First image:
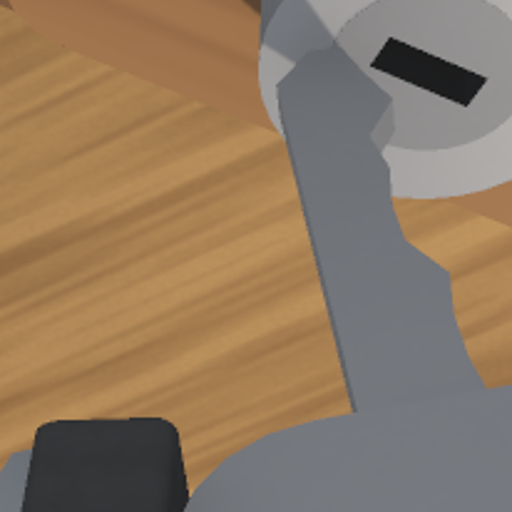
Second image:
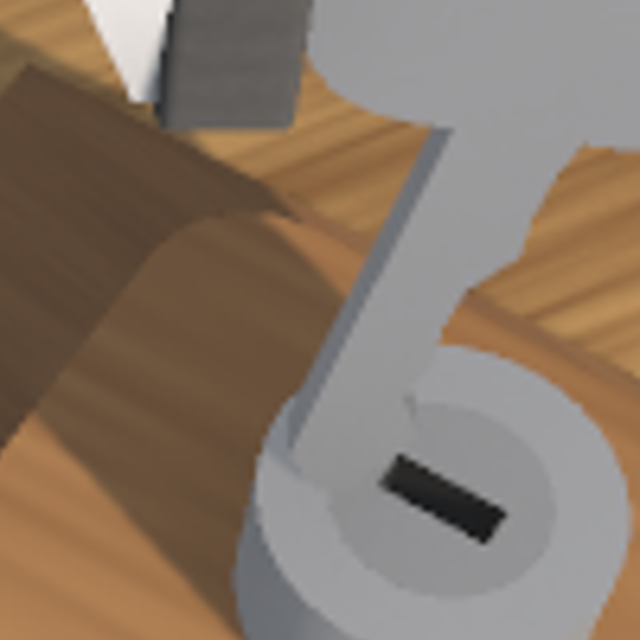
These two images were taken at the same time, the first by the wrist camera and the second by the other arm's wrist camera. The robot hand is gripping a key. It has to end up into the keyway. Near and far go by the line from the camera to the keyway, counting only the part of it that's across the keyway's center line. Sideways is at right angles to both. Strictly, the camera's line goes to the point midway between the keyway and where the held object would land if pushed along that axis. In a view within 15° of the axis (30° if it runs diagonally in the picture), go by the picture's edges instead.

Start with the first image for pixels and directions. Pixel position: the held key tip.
(325, 65)
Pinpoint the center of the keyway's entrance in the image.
(429, 71)
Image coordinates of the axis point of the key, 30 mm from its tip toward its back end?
(422, 398)
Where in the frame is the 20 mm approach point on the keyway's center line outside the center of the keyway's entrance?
(444, 302)
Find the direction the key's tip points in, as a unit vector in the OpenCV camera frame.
[-0.20, -0.52, 0.83]
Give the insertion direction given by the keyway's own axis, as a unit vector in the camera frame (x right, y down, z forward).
[-0.04, -0.59, 0.81]
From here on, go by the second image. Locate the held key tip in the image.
(330, 472)
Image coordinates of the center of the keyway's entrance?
(442, 499)
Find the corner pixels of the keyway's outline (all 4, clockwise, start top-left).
(398, 453), (508, 512), (486, 546), (376, 485)
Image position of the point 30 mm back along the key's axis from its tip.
(510, 136)
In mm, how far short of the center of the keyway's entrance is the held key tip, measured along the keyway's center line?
0.4 mm
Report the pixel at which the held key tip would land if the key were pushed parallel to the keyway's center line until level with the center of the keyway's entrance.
(329, 476)
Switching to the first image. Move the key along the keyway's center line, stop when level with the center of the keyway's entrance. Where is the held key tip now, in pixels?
(325, 61)
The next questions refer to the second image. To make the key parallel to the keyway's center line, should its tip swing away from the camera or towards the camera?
Away
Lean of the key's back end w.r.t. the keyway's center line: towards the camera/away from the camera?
Away
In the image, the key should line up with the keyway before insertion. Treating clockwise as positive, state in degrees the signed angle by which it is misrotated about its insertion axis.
-32°
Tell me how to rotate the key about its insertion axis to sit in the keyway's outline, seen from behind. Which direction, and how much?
Clockwise, 32 degrees
